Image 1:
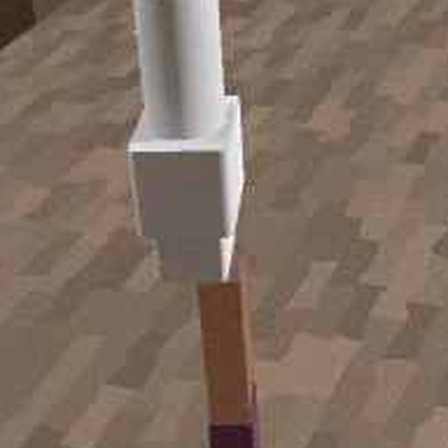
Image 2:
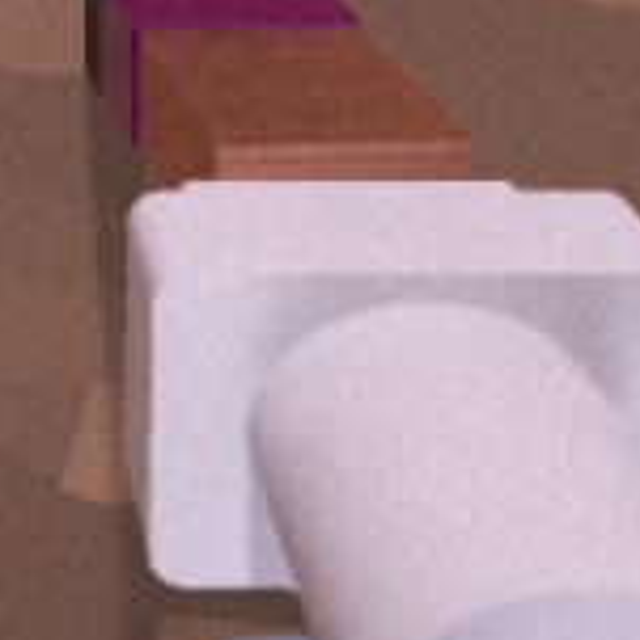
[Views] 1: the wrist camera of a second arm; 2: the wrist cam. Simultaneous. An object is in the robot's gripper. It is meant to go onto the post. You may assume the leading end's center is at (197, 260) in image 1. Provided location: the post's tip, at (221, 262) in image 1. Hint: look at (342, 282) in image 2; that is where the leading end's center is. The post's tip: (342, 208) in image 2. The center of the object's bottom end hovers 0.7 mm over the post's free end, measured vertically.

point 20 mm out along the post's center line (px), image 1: (213, 174)
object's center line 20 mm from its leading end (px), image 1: (190, 169)
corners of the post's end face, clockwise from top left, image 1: (203, 244), (244, 243), (240, 281), (196, 282)
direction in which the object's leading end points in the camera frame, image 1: [0.03, 0.79, 0.61]
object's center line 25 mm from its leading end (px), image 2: (409, 406)
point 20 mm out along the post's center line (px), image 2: (411, 297)
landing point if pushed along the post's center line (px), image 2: (340, 279)
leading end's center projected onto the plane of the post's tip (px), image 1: (198, 262)
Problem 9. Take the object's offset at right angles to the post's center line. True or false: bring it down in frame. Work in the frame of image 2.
False
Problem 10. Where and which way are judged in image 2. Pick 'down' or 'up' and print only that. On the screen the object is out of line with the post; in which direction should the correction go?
up
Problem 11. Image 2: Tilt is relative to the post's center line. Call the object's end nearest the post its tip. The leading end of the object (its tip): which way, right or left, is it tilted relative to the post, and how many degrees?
Right, 3°
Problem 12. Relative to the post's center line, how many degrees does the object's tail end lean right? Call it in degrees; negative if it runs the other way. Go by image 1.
1
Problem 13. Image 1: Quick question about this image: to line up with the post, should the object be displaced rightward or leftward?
It should be displaced rightward.
